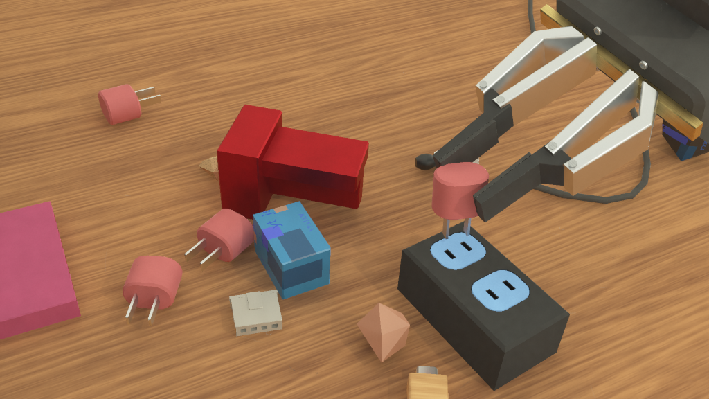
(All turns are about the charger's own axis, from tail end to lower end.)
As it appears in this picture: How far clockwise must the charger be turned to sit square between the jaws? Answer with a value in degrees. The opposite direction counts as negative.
-23

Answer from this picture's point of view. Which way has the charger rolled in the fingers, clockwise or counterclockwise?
clockwise

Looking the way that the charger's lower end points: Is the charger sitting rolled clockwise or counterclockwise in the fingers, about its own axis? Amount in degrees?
23° clockwise
